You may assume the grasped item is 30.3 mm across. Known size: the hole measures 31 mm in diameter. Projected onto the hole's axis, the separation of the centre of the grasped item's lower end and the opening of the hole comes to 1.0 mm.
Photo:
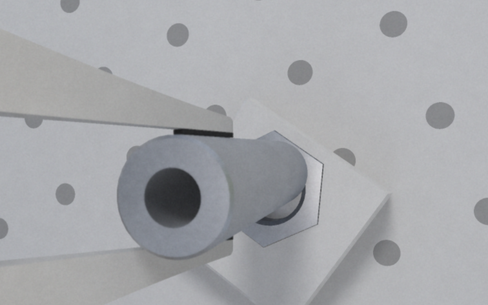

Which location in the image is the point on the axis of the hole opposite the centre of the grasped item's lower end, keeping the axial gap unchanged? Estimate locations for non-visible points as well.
x=268, y=189
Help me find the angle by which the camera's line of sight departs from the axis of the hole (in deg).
10 degrees
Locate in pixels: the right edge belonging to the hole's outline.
x=301, y=189
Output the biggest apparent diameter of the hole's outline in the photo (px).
65 px
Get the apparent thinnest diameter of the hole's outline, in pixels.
64 px
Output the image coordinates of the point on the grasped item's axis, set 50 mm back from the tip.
x=251, y=178
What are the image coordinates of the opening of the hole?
x=268, y=189
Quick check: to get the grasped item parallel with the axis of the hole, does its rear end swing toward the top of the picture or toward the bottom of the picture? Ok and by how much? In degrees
up, 3 degrees
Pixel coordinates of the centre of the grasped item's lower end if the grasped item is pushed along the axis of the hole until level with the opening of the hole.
x=275, y=172
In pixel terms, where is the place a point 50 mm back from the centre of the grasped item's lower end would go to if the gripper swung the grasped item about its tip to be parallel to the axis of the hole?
x=253, y=171
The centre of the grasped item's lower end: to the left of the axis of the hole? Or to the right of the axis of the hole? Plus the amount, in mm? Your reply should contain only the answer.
right, 3.4 mm
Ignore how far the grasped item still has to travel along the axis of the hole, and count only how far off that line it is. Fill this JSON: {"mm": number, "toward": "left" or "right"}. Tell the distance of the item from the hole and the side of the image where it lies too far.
{"mm": 3.4, "toward": "right"}
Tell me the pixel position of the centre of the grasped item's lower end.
x=275, y=172
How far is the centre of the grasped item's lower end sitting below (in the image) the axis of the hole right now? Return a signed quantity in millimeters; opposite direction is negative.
-7.8
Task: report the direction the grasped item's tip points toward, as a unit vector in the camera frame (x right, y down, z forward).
[0.30, -0.06, 0.95]
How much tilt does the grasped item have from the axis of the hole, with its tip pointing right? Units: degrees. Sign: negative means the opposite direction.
1
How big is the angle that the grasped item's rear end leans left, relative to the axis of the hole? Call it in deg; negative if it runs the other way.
1
